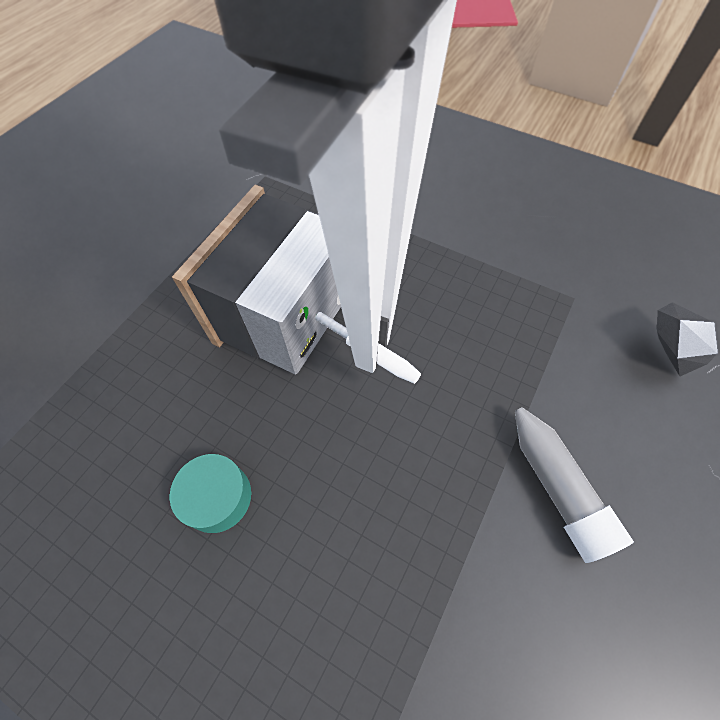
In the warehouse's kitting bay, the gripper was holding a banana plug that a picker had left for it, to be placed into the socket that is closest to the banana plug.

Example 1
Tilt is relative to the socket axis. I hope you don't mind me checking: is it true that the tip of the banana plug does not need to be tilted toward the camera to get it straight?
No

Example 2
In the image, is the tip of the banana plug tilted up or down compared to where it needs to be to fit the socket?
up

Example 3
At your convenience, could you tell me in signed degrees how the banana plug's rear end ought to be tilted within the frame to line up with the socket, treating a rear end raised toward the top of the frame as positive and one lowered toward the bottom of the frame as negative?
+8°

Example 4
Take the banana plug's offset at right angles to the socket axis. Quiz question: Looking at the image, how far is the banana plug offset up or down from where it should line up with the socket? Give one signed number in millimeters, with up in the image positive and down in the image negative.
+3.5 mm
